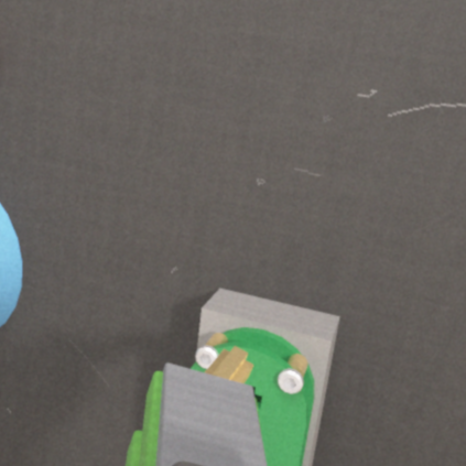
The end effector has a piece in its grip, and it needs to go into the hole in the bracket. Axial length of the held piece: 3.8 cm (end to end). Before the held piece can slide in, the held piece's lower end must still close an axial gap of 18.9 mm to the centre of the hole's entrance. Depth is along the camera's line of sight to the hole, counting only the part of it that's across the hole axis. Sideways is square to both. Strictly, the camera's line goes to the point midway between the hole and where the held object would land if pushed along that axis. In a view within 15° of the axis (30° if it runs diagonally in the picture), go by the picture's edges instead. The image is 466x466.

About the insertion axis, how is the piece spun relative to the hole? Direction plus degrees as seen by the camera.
CW 13°
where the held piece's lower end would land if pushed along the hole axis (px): (256, 329)
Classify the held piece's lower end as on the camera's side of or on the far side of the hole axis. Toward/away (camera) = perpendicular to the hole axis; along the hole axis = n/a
camera's side
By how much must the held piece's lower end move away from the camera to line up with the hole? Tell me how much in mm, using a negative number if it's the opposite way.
19
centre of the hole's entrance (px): (246, 398)
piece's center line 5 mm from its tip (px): (228, 372)
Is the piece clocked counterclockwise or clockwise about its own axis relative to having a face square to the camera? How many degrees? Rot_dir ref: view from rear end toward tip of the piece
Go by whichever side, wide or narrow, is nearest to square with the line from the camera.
counterclockwise, 12°
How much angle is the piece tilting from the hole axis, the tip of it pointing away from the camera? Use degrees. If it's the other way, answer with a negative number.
-3
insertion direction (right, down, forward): [0.43, -0.24, 0.87]
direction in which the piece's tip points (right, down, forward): [0.48, -0.26, 0.84]
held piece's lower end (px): (236, 362)
